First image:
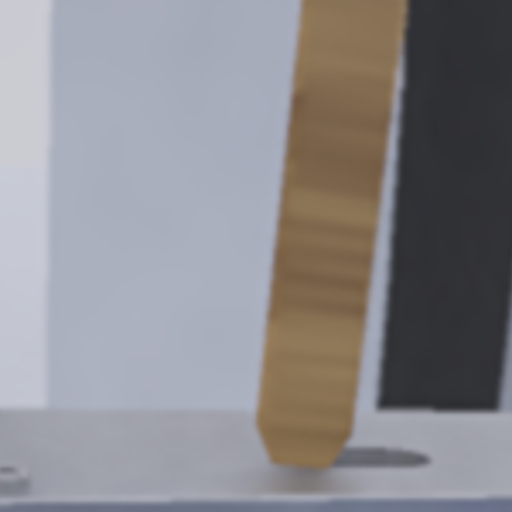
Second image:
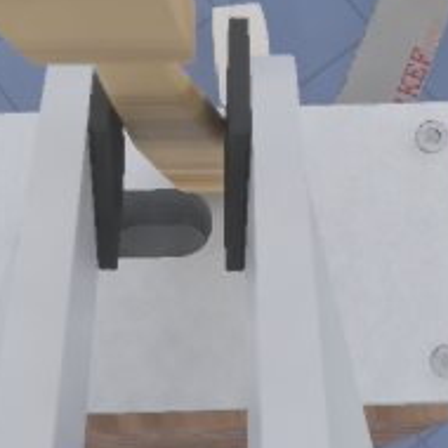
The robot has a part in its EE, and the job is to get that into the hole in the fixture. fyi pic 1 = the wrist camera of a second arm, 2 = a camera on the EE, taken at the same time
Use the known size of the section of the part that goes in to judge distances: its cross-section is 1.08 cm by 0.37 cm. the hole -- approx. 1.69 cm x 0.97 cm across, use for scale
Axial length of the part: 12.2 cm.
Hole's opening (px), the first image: [359, 457]
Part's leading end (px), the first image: [300, 465]
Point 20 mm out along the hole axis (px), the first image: [372, 277]
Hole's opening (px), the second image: [152, 223]
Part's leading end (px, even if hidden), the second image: [213, 181]
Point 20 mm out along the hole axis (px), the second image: [147, 200]
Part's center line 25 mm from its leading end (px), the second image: [199, 160]
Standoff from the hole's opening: 0.4 mm
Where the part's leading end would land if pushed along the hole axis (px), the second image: [213, 181]
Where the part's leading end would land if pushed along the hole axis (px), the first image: [299, 469]
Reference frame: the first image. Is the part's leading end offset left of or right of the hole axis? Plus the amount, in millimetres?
Left, 6.5 mm
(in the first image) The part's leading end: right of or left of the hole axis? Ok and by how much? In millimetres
Left, 6.5 mm
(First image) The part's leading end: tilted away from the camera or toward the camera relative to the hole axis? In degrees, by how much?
Toward, 6 degrees
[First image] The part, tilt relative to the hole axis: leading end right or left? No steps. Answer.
Left
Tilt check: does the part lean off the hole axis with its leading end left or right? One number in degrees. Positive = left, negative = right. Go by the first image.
3
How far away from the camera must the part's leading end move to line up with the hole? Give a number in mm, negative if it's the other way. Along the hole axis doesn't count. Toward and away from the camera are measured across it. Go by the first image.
8.1
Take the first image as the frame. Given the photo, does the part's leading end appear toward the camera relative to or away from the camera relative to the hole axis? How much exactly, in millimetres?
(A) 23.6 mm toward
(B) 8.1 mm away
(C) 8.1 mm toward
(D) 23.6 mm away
C
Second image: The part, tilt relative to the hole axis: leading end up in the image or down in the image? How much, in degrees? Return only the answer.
Up, 4 degrees
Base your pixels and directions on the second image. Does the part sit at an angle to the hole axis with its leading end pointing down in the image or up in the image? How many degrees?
Up, 4 degrees
